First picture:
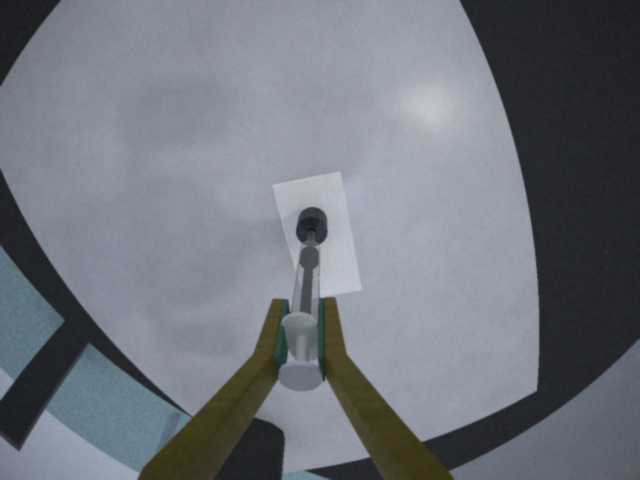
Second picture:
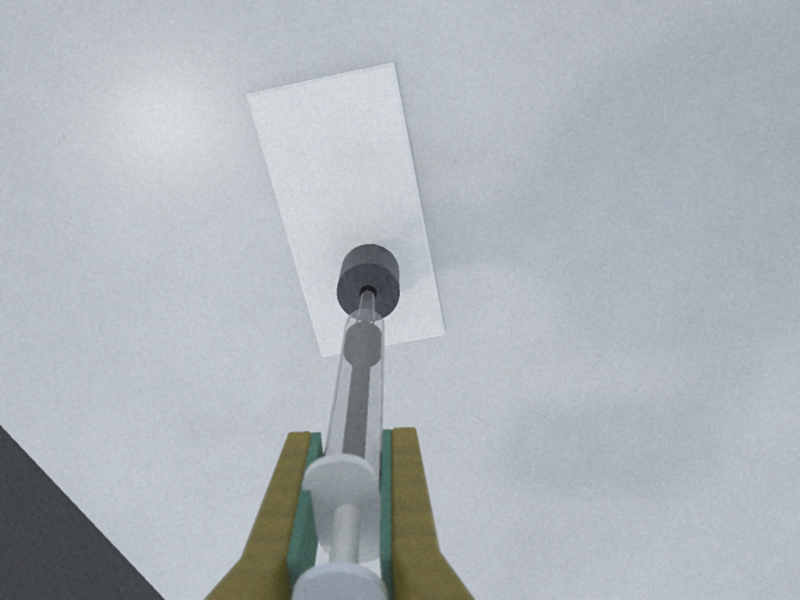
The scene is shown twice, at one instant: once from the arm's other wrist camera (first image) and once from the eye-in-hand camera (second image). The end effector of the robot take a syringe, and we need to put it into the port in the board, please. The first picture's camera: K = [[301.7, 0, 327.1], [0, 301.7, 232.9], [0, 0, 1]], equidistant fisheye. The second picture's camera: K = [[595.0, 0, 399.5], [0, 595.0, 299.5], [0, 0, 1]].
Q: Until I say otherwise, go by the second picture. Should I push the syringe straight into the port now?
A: Yes. It's lined up and straight, so push it straight in.
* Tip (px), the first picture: [311, 233]
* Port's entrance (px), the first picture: [311, 231]
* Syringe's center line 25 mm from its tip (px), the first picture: [309, 256]
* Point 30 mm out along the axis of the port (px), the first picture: [309, 259]
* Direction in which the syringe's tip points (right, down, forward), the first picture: [-0.01, -0.40, 0.91]
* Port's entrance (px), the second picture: [368, 293]
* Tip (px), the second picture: [367, 296]
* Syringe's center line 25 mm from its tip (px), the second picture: [363, 341]
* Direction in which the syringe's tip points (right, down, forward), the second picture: [-0.01, -0.40, 0.91]
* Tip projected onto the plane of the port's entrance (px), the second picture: [368, 293]
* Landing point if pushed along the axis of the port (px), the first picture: [311, 231]
